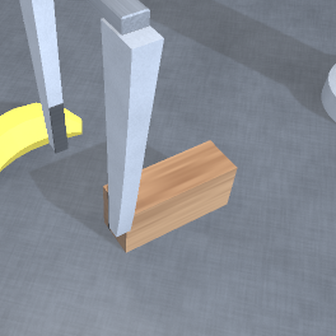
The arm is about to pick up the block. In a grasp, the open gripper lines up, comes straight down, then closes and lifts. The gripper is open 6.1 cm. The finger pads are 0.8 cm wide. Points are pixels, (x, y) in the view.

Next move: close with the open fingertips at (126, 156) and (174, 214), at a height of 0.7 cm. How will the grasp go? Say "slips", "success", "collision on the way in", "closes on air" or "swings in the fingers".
collision on the way in
